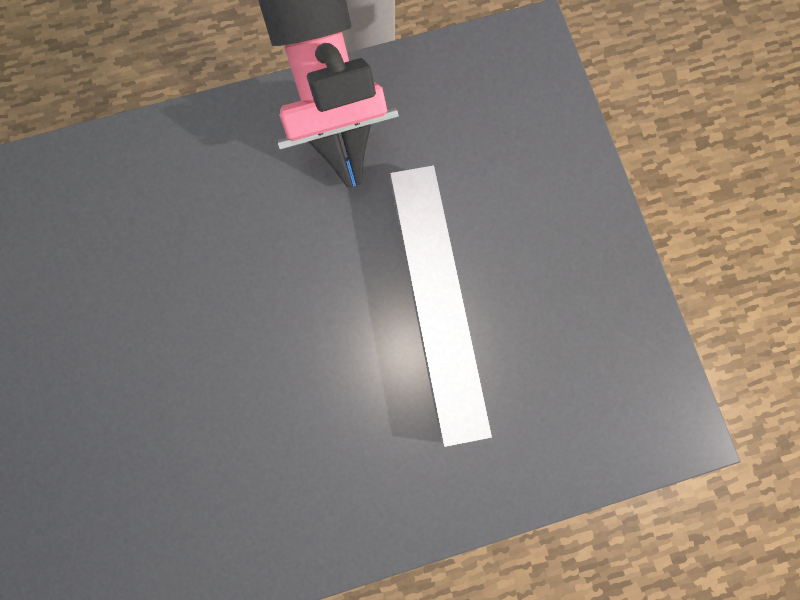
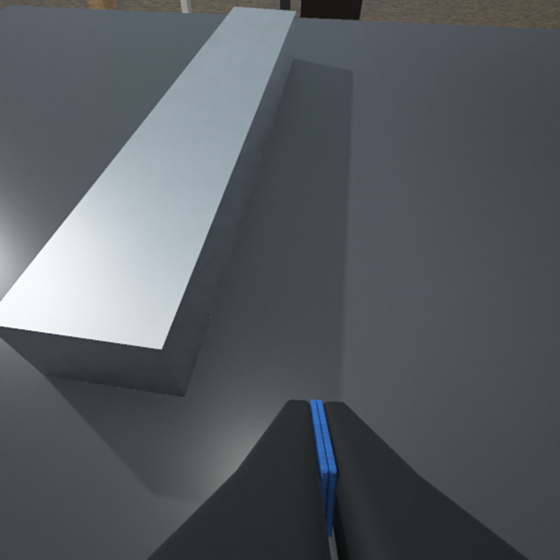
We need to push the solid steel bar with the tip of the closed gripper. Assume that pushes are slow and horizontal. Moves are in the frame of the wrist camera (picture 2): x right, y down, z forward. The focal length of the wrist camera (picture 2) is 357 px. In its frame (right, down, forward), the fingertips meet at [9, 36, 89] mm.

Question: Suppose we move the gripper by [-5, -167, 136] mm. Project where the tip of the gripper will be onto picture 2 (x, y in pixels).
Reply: [285, 72]

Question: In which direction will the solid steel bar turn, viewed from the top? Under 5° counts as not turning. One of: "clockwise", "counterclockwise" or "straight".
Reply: straight

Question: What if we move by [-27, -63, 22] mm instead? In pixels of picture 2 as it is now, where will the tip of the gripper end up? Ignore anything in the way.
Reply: [221, 193]
